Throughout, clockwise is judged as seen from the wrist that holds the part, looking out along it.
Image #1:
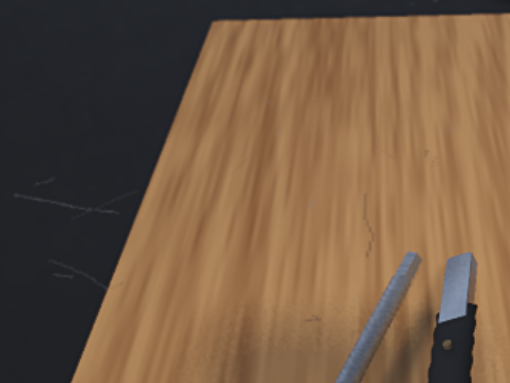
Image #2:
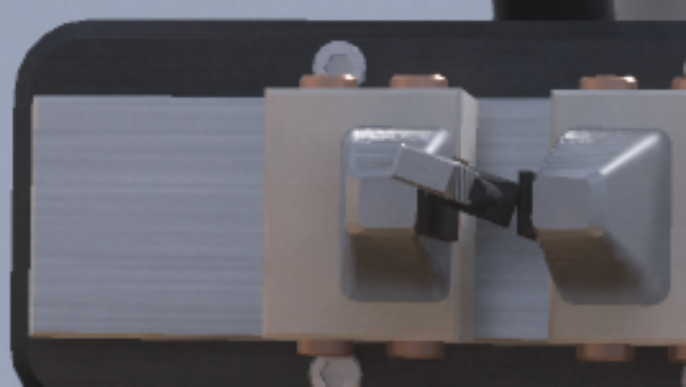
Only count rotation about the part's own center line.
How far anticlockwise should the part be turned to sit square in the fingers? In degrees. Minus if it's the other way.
-19
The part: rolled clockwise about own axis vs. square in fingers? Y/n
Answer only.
no
